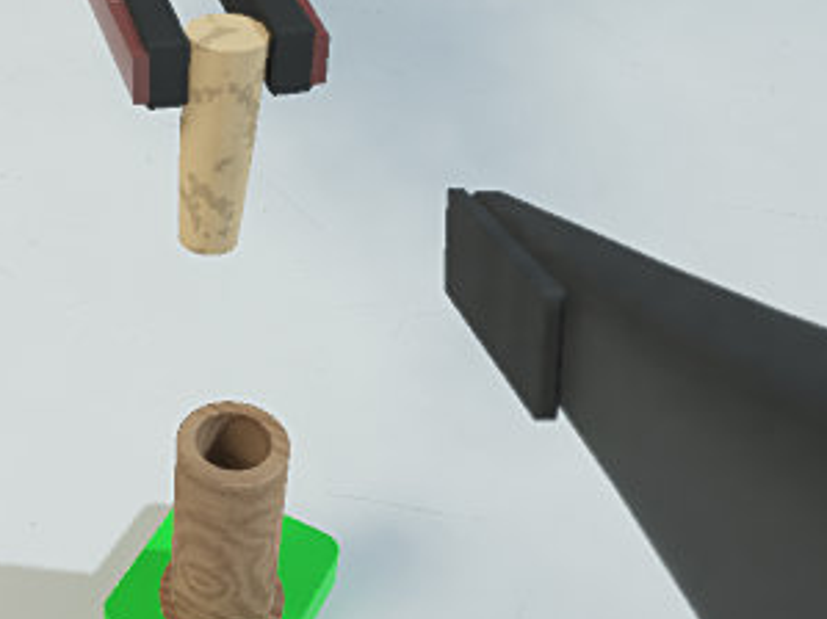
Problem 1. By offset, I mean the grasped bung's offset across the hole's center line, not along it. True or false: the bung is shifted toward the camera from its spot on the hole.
False
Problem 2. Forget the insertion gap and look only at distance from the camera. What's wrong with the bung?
Too far from the camera.
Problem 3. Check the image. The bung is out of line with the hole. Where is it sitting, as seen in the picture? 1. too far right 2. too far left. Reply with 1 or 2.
2
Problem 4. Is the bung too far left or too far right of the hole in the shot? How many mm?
Left, 7 mm
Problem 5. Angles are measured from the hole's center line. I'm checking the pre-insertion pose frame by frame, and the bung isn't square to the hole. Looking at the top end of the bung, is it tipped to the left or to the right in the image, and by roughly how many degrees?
To the right, about 2°
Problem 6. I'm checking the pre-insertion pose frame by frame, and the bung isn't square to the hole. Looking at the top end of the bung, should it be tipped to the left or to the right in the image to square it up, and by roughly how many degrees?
To the left, about 2°
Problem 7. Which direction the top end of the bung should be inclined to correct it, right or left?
It should be inclined to the left.
